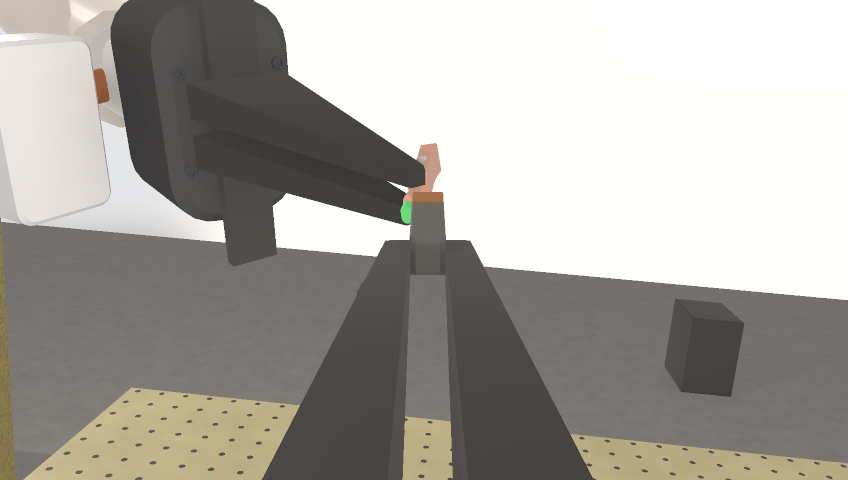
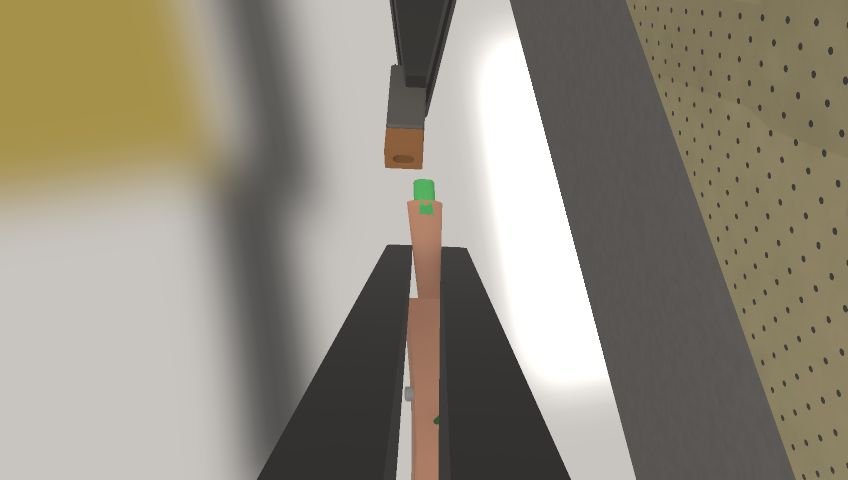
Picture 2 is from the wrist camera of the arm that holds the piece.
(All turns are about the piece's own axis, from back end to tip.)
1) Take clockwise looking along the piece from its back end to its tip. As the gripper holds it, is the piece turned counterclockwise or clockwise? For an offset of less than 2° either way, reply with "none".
clockwise
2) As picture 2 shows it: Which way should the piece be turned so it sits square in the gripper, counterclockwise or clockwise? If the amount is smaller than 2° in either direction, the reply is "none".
counterclockwise
